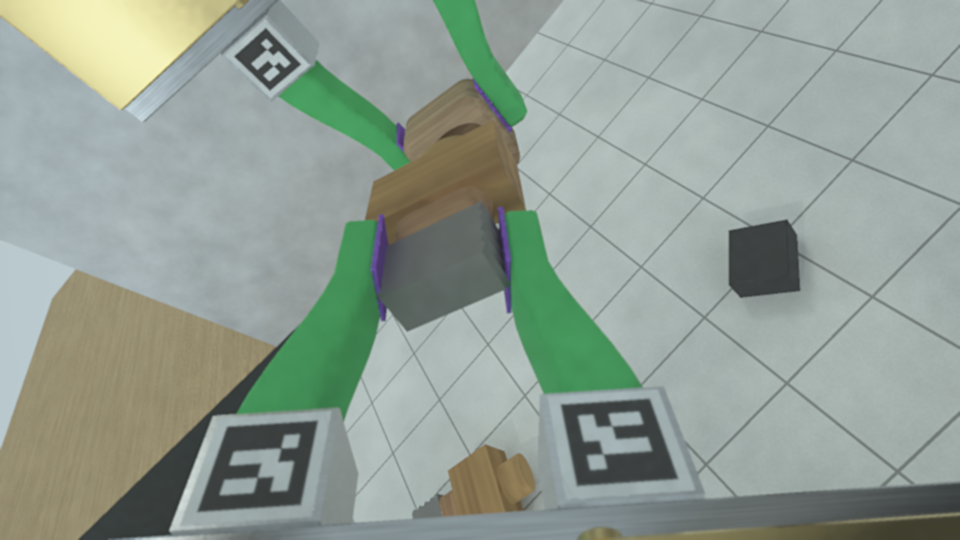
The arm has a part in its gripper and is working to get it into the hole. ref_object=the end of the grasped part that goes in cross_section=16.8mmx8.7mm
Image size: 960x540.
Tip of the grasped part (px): (445, 154)
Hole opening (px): (457, 145)
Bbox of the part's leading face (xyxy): [418, 135, 472, 171]
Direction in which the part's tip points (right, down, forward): [-0.04, -0.60, 0.80]
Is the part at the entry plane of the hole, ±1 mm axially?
No
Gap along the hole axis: 16.3 mm
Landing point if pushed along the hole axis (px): (444, 128)
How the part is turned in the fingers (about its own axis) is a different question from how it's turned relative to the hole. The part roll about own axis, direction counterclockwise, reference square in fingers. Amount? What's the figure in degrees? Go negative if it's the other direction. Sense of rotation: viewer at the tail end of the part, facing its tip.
25
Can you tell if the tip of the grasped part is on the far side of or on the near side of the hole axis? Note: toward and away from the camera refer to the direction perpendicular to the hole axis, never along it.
Near side
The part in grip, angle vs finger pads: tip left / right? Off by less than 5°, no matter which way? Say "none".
none
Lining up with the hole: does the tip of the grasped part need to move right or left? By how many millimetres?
Right, 3.4 mm
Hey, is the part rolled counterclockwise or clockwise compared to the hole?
Clockwise
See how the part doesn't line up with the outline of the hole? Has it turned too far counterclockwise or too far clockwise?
clockwise
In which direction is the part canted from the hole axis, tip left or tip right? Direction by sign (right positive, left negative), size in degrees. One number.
1
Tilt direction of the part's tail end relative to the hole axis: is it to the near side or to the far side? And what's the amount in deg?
Near side, 1°
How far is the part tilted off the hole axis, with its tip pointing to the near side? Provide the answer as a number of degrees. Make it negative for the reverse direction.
-1
